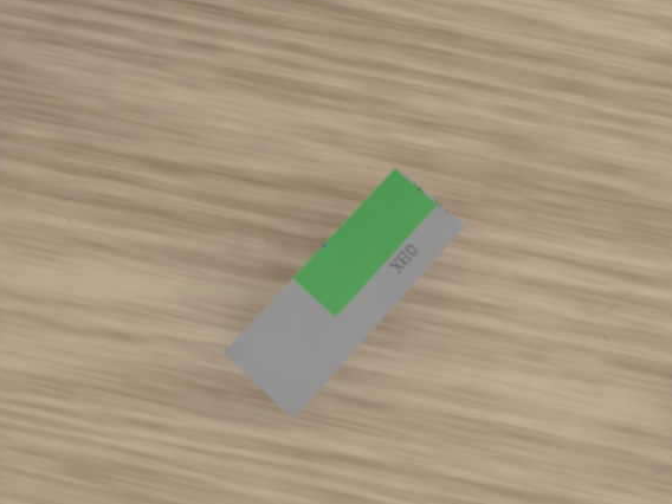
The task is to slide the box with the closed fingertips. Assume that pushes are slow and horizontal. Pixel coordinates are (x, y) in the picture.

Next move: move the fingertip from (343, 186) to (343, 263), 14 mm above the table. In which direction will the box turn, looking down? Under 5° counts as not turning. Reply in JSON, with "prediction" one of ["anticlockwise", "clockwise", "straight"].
{"prediction": "clockwise"}
